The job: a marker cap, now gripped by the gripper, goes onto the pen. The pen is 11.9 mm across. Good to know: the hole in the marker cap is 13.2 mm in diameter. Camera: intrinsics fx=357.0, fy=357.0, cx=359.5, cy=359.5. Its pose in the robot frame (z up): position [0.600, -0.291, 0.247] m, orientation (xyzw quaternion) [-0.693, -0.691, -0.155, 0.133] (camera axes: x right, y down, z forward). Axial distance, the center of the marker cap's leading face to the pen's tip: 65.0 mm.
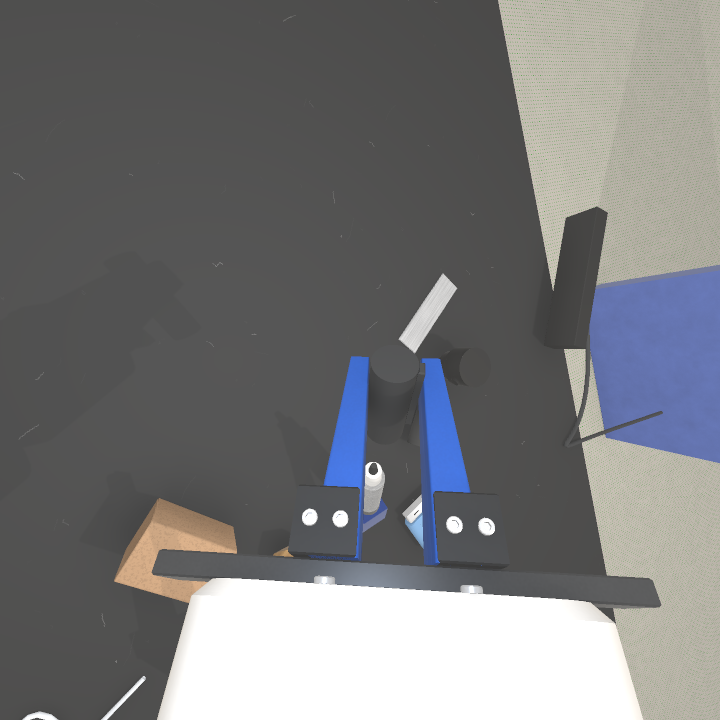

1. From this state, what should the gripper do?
Move the marker cap 1.9 mm to the left and 9.6 mm away from the viewer. Then guide it straight on.
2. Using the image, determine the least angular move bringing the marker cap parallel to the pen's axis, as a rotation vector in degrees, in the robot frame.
[0, 0, 0]
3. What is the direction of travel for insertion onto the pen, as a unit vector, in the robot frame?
[0.65, 0.27, -0.71]
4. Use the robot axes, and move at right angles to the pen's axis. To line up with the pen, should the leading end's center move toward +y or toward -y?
+y
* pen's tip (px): (373, 465)
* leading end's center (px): (383, 427)
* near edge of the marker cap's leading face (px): (381, 444)
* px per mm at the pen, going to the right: 1.7
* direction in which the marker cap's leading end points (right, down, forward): [-0.03, 0.63, 0.78]
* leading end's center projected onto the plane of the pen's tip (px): (374, 481)
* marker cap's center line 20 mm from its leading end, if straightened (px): (388, 402)
